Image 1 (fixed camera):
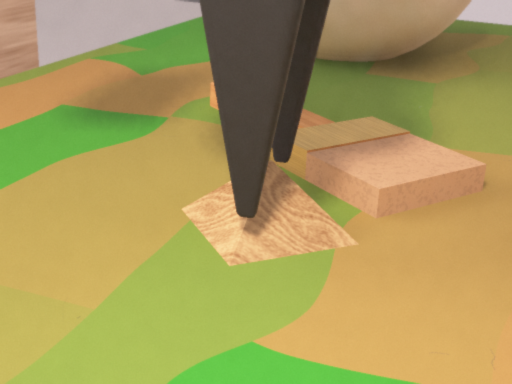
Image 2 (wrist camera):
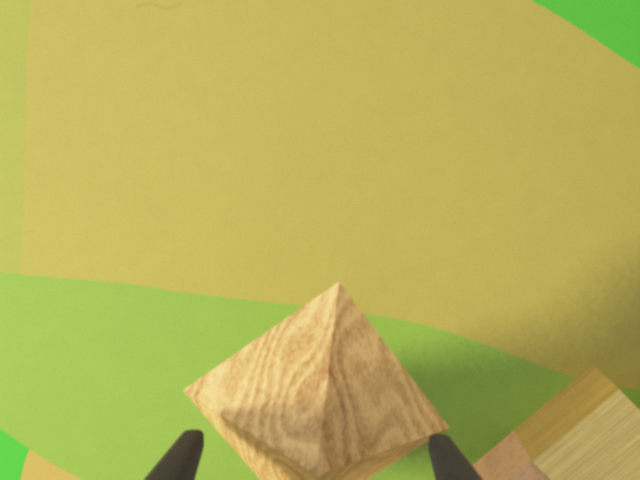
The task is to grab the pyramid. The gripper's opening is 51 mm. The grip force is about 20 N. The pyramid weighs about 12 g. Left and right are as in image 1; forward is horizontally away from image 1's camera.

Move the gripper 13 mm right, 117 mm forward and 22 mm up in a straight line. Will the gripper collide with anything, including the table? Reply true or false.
true
